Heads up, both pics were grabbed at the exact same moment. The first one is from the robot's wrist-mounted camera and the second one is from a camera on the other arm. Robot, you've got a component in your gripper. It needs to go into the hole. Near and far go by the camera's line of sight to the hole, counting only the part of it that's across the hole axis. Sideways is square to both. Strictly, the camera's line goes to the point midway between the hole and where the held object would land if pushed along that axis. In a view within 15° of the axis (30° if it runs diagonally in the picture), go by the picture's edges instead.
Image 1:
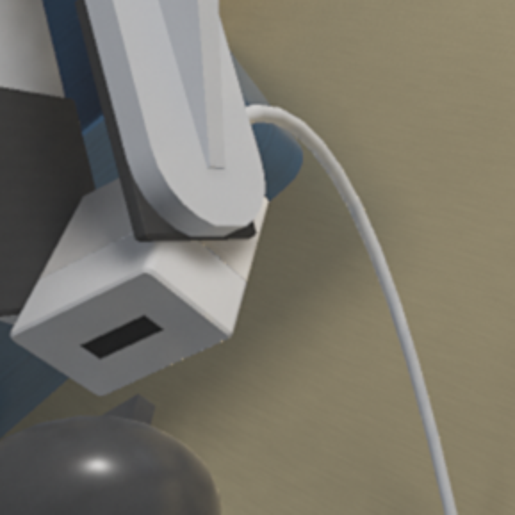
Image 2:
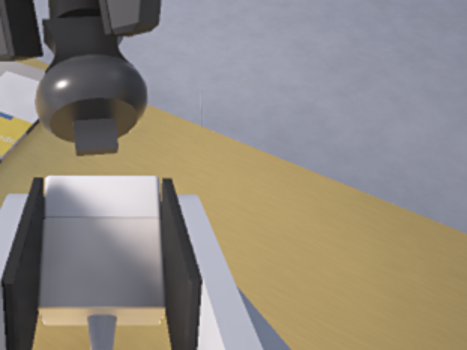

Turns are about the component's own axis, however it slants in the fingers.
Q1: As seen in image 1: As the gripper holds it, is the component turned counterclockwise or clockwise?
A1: counterclockwise
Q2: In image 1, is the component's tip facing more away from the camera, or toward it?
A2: away
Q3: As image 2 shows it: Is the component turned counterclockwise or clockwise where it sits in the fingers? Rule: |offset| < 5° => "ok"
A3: clockwise
